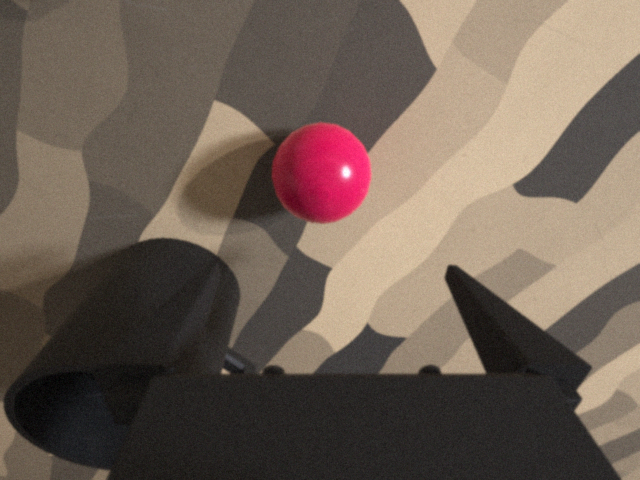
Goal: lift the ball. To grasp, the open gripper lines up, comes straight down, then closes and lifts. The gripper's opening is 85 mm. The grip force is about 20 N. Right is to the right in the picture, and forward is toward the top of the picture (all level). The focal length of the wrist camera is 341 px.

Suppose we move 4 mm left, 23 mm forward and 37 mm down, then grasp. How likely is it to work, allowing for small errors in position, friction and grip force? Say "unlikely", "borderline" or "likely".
likely

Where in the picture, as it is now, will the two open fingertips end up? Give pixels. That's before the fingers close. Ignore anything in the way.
(221, 172) and (419, 176)

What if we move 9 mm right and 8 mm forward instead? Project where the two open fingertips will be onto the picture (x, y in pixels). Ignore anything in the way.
(241, 251) and (474, 254)

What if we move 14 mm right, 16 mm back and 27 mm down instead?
(267, 261) and (449, 262)

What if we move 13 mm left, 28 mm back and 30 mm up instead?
(173, 389) and (421, 388)
